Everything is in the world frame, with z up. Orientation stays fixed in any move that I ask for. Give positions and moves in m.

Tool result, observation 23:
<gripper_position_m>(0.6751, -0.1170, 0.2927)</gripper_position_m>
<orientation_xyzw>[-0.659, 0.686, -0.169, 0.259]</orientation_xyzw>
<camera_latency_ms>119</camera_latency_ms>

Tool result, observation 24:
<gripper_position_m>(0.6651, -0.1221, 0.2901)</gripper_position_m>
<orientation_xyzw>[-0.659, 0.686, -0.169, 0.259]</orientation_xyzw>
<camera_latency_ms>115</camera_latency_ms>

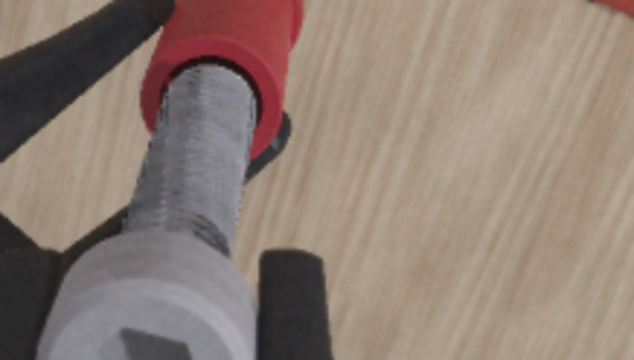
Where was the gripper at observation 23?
(0.6751, -0.1170, 0.2927)

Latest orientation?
[-0.659, 0.686, -0.169, 0.259]
